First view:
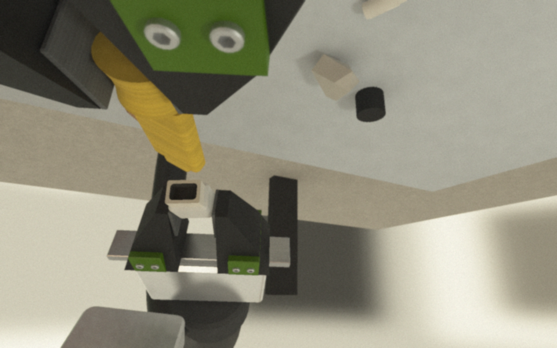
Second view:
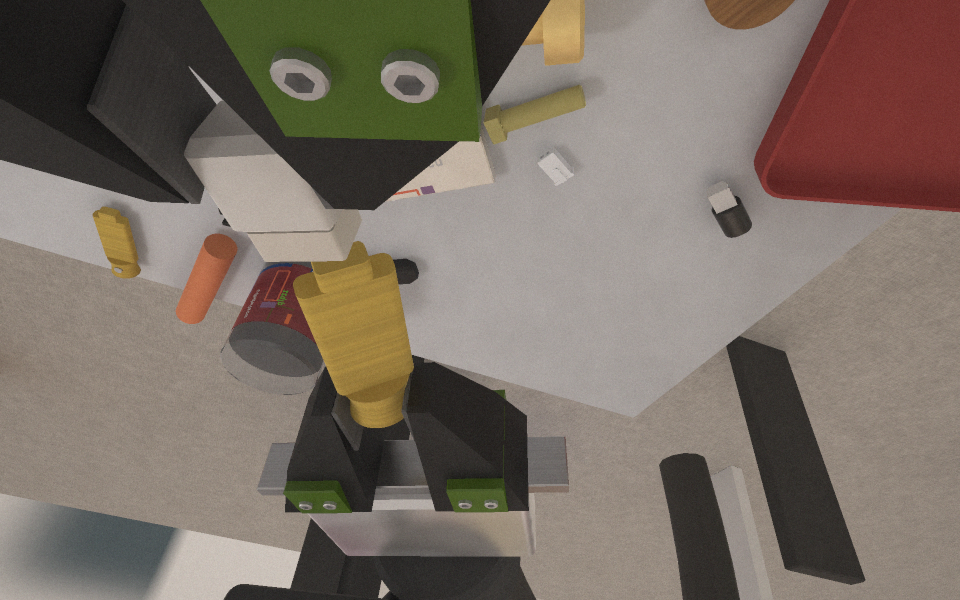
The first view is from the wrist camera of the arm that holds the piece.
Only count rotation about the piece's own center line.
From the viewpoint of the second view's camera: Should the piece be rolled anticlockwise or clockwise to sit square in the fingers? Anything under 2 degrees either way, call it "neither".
clockwise
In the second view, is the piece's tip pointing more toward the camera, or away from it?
toward
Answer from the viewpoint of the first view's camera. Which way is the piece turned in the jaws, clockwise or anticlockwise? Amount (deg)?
clockwise, 24 degrees
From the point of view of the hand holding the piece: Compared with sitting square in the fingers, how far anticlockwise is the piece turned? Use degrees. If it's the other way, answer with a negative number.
-24
